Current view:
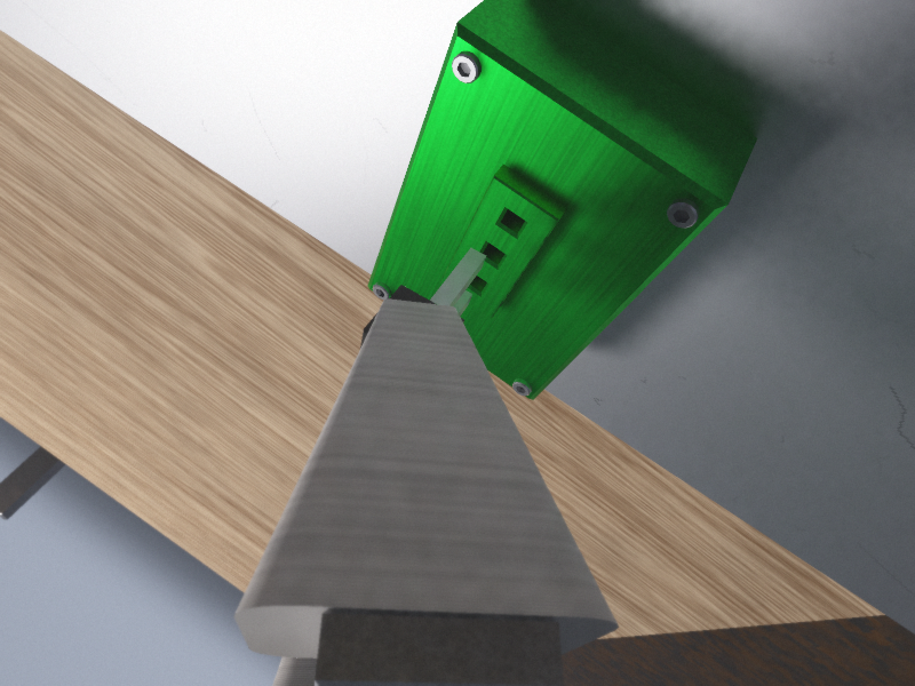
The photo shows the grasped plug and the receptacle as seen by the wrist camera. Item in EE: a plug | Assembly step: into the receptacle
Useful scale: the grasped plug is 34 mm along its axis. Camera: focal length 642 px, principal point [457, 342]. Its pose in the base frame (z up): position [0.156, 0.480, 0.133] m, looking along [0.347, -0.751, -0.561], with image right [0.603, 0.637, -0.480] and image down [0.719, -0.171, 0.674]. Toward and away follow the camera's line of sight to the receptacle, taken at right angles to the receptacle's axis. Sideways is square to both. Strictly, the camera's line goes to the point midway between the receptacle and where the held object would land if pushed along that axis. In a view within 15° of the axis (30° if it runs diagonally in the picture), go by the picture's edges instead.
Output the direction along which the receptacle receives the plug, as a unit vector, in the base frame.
[0.00, 0.00, -1.00]

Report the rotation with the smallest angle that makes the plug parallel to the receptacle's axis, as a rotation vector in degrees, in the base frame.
[3, 1, 0]

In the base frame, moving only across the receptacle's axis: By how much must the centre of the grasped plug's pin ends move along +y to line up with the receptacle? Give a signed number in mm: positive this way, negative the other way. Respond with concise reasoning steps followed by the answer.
Move right ≈ -0.2 mm, along [0.93, 0.38, 0.00]
Move to the far side ≈ 1.0 mm, along [0.38, -0.93, 0.00]
y: -0.2 × 0.38 + 1.0 × -0.93 = -1.0 mm
Answer: -1.0

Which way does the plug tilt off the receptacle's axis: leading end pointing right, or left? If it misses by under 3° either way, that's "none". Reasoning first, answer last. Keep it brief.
Leading end at [463, 295]
10 mm back along its center line: [442, 324]
If it were straight, that would be at [440, 325]
The difference has a component of 0.4 px right
At about 4.77 px/mm, that's 0.4 / 4.77 = 0.1 mm
Its back end leans asin(0.1 / 10) = 1° that way, so its leading end points left
Answer: none

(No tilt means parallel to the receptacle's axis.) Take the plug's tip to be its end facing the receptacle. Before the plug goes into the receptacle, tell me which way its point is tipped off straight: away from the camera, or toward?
Away

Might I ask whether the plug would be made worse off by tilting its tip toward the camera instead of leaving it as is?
No

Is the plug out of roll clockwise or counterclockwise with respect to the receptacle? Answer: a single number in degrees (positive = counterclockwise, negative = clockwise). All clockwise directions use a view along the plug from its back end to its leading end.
+8

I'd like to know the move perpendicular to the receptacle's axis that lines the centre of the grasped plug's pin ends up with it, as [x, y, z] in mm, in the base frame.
[0.2, -1.0, 0.0]

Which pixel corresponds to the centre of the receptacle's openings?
[492, 255]

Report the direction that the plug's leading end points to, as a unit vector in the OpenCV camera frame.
[0.45, -0.65, 0.61]

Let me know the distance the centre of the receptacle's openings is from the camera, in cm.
15.1 cm

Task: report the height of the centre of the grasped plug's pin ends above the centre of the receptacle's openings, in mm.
15.2

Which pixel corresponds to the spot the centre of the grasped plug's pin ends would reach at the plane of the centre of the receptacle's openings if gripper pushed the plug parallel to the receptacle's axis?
[494, 253]
